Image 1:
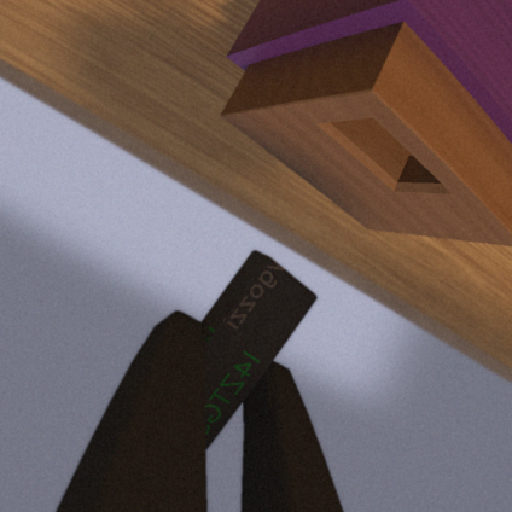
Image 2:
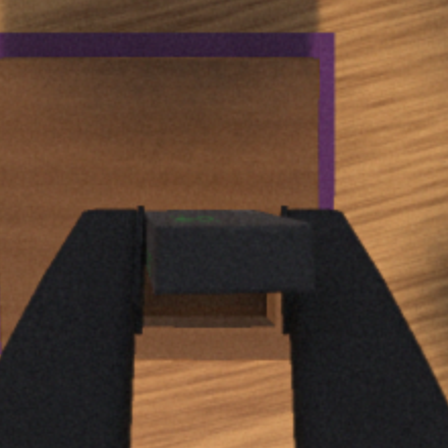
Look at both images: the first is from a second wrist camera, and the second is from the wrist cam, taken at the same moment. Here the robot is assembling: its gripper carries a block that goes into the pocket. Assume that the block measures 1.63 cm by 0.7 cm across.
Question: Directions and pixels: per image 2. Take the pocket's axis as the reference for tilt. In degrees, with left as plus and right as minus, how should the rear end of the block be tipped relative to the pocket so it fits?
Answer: +5°
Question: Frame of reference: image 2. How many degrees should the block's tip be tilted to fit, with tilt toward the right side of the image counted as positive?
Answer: 5°
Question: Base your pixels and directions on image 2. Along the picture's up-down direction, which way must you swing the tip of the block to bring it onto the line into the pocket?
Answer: Upward
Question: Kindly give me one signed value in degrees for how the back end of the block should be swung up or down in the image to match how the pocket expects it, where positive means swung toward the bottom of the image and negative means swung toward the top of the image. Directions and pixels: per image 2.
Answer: +7°
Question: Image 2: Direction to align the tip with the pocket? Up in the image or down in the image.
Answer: Down
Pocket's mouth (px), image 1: [385, 158]
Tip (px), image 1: [286, 272]
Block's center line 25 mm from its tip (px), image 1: [218, 367]
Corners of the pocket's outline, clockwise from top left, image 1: [325, 127], [372, 123], [442, 189], [394, 188]
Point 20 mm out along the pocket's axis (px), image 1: [345, 243]
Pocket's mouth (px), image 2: [200, 280]
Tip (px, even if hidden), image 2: [198, 233]
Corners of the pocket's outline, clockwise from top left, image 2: [133, 240], [268, 240], [267, 318], [134, 318]
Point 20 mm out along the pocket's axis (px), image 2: [199, 308]
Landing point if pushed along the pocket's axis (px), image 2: [200, 203]
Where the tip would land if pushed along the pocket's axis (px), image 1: [342, 159]
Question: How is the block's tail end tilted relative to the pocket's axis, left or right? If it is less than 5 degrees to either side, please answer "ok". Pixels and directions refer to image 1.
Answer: Left
